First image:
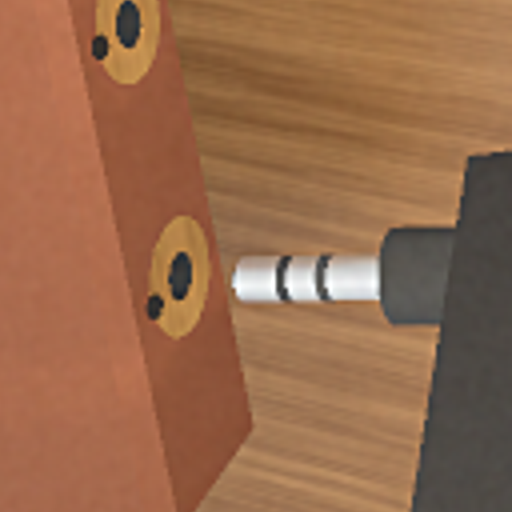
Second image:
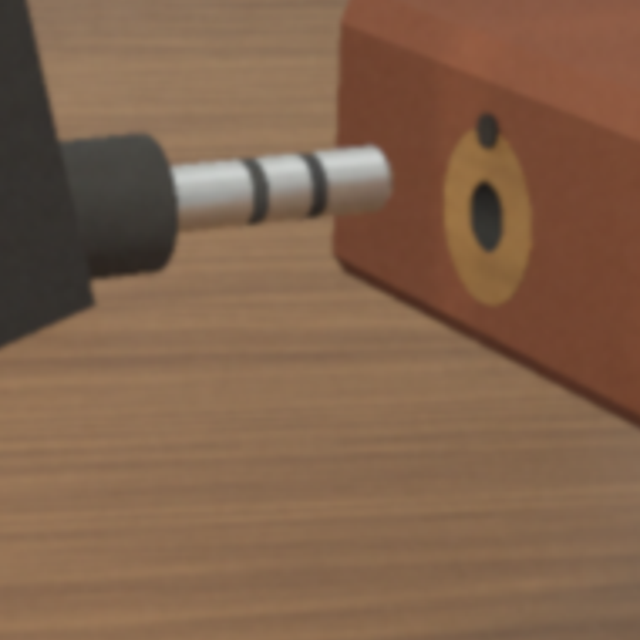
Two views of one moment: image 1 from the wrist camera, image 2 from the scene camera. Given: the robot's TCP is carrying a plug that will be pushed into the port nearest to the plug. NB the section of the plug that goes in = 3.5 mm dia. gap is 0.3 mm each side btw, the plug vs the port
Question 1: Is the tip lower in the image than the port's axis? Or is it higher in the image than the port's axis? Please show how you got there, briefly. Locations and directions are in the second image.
Tip at (381, 178), port at (487, 216)
Gap along the axis ≈ 7.5 mm
Pushed straight in, it lands at (504, 168)
Its miss has a component of 46.4 px toward the top of the picture
Scale that way ≈ 18.19 px/mm
Offset = 46.4 / 18.19 = 2.6 mm
Answer: Higher
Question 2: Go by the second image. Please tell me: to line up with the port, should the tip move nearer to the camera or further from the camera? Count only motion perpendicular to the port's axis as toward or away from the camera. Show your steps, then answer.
The second image: tip at (381, 178), port at (487, 216)
The first image: tip at (239, 279), port at (180, 275)
Let g be the gap along the axis, d the offset away from the second image's camera, and s the offset downward in the second image
s ≈ -2.6 mm
In the second image it looks 5.5 mm out along the axis: 0.88 g + 0.48 d = 5.5
In the first image it looks 0.1 mm across the axis (down is positive): 0.7 d - 0.71 s = 0.1
Solving: g = 7.6 mm, d = -2.5 mm
Answer: Further
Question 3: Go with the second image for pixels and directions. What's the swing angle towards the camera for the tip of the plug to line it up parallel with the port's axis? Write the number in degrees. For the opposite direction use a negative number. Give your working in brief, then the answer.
Tip at (381, 178)
10 mm back along its center line: (215, 195)
If it were straight, that would be at (212, 191)
The difference has a component of 2.7 px nearer to the camera
At about 7.81 px/mm, that's 2.7 / 7.81 = 0.3 mm
Its tail end leans asin(0.3 / 10) = 2° that way, so its tip points further from the camera
Answer: 2
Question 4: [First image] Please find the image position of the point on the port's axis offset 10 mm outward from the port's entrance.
(285, 279)
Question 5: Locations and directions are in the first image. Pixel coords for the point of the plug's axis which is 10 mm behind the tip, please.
(350, 277)
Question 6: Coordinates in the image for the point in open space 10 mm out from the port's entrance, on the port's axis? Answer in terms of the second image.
(324, 230)
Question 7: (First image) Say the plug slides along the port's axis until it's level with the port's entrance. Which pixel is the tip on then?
(159, 277)
